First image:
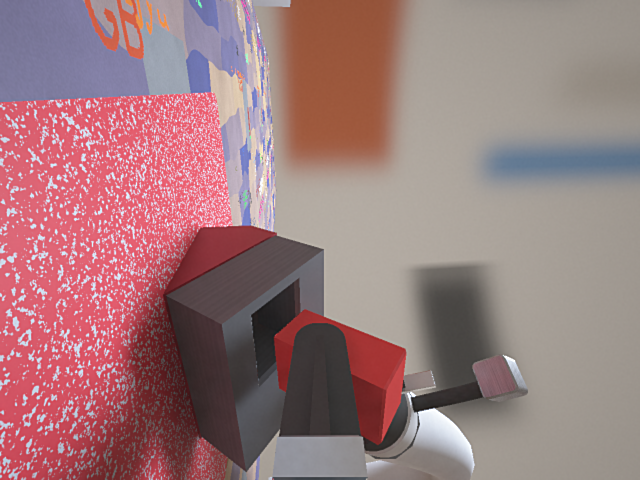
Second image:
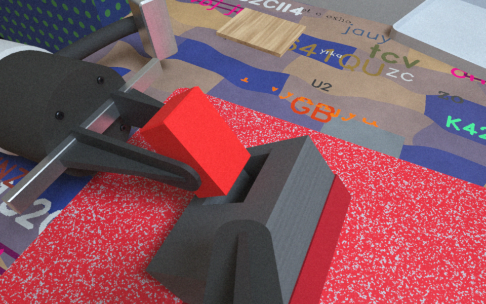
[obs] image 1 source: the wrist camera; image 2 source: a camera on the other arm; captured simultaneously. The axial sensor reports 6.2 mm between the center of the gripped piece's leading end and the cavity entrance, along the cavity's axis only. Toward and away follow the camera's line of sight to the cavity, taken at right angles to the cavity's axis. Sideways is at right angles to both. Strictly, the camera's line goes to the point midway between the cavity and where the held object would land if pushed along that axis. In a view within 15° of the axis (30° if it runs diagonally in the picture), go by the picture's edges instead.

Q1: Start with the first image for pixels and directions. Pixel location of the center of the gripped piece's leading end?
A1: [290, 347]

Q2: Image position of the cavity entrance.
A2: [279, 331]

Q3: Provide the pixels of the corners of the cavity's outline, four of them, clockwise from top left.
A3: [254, 316], [297, 282], [299, 342], [261, 381]

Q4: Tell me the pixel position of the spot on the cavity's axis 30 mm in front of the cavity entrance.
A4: [335, 357]

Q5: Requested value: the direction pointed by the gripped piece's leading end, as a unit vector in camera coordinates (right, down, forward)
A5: [-0.84, -0.22, 0.50]

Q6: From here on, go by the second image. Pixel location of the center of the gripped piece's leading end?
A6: [225, 177]

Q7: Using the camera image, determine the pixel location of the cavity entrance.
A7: [237, 176]

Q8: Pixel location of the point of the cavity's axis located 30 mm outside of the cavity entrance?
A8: [206, 138]

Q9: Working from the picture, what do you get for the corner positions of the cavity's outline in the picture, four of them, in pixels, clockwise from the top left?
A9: [234, 157], [269, 150], [242, 199], [205, 202]

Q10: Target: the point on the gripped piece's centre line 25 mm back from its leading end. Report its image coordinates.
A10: [198, 145]

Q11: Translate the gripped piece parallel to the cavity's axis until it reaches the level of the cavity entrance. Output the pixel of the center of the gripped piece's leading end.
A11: [232, 184]

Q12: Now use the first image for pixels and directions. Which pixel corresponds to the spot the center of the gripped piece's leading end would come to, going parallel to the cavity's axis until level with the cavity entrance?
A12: [280, 342]

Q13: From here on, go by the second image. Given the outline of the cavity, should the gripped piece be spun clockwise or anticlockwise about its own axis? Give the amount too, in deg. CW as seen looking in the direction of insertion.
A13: 0.0°

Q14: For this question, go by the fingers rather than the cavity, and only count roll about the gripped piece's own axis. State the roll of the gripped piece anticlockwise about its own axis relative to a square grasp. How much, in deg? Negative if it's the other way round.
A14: 0.0

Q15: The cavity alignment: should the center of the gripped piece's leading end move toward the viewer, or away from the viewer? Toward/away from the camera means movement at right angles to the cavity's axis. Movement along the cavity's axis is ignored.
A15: Away

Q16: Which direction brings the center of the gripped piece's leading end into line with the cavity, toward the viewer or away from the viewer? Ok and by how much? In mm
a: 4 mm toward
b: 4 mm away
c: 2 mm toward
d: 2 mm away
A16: b

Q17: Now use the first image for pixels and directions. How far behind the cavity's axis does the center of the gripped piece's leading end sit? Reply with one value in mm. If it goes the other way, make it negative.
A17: 5
